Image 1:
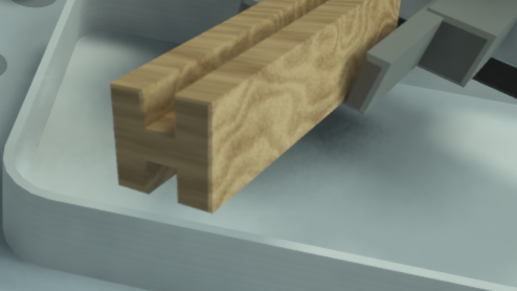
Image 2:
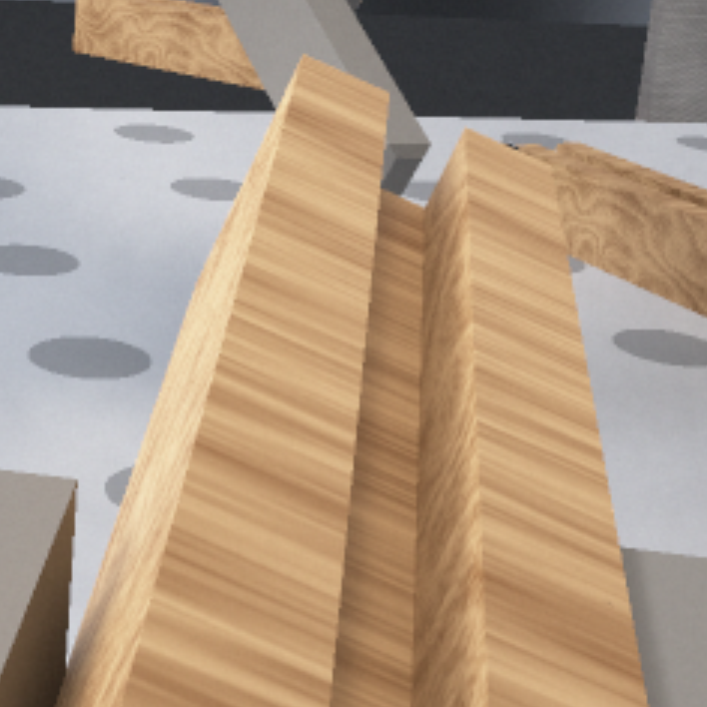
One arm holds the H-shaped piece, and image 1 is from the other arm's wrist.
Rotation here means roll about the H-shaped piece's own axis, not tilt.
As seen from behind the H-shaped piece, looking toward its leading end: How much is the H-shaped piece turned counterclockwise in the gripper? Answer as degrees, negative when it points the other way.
-19
